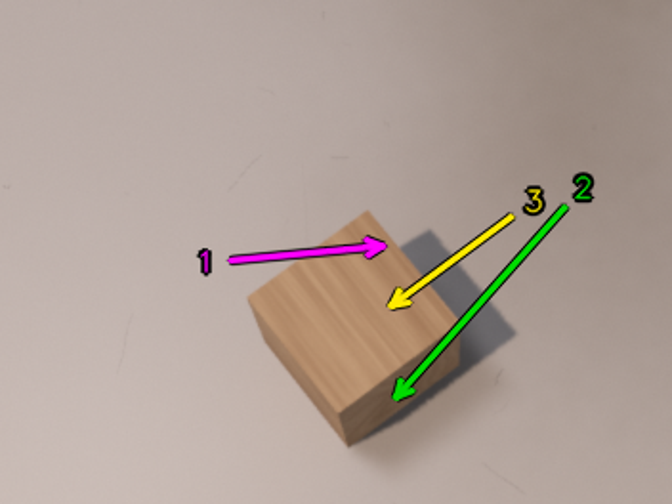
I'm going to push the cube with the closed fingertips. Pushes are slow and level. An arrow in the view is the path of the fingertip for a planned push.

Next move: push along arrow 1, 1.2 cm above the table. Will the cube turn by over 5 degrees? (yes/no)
yes

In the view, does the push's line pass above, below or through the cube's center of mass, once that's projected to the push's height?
Above it

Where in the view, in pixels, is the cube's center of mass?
(357, 332)
